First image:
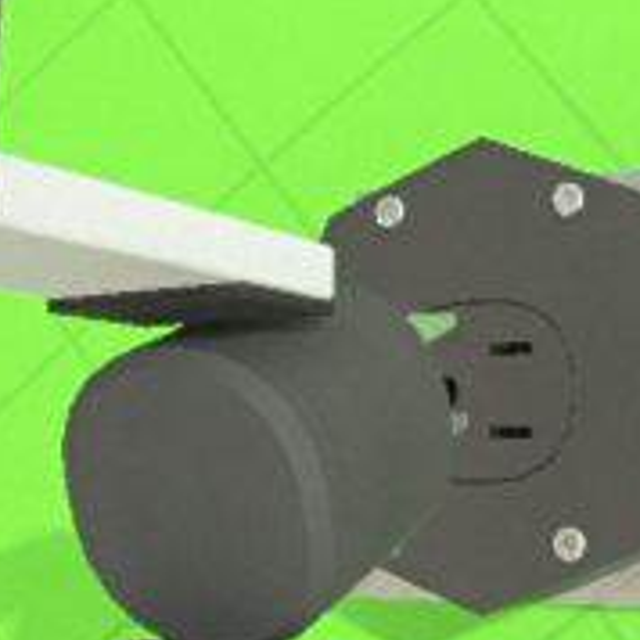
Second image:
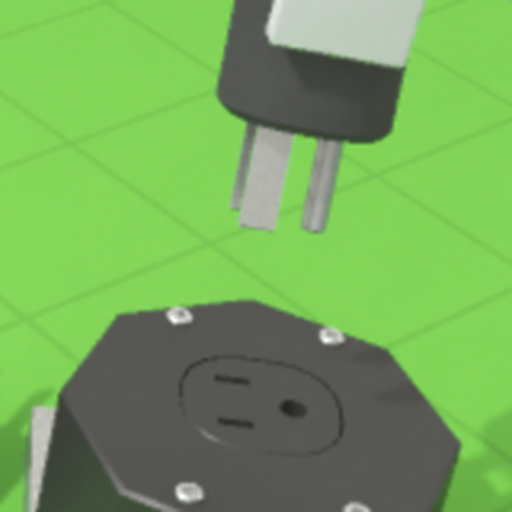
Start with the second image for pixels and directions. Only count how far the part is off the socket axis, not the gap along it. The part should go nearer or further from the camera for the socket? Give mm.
Further, 1.0 mm.

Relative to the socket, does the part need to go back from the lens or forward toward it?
Back from the lens, 1.0 mm.

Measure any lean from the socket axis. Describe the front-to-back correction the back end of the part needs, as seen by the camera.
Leaning toward the camera

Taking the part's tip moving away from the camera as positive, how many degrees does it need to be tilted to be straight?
20°

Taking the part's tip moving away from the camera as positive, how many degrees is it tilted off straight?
-20°

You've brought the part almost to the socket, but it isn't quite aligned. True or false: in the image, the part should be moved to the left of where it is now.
False

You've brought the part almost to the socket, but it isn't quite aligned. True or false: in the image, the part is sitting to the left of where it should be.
True

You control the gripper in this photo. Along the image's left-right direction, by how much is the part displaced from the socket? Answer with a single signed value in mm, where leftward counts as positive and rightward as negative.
+4.5 mm
